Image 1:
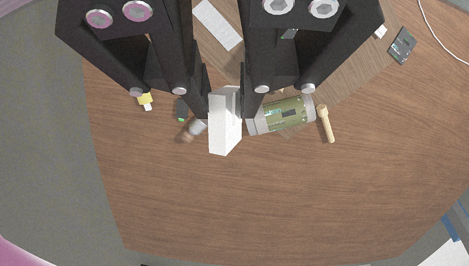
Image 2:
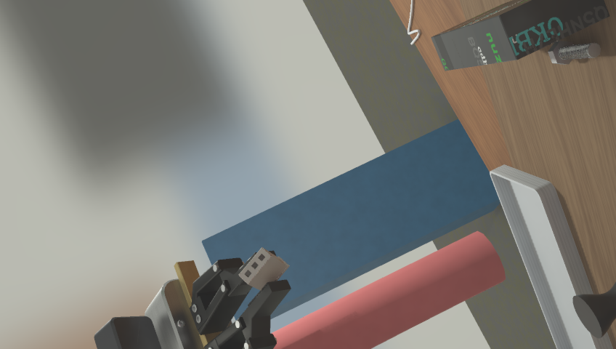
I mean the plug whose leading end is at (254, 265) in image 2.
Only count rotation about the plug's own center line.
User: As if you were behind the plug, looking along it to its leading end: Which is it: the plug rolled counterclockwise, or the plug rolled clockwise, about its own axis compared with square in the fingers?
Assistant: Clockwise
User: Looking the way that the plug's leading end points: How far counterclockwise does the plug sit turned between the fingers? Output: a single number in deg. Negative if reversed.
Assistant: -21.4
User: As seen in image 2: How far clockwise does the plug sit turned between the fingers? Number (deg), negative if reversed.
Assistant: -21.4
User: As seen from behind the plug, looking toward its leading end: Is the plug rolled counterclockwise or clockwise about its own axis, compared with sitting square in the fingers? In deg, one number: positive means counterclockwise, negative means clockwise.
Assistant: -21.4
